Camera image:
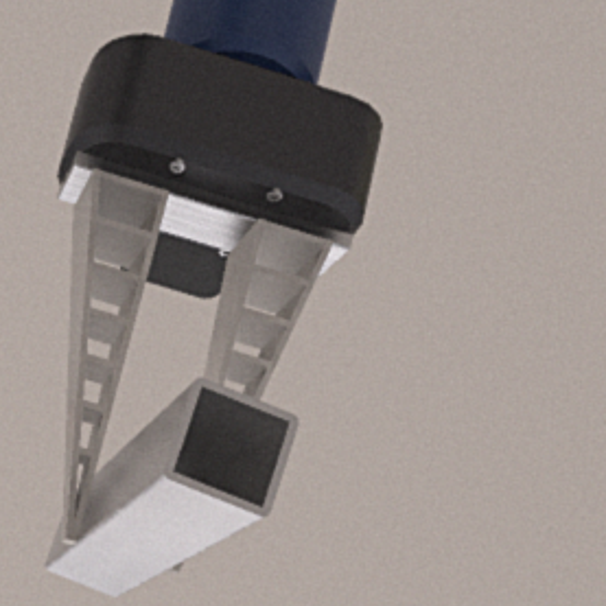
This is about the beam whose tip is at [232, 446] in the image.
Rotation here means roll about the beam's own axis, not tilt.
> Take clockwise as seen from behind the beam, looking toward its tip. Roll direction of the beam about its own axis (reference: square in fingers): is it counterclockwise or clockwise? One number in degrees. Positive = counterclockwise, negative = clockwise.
5
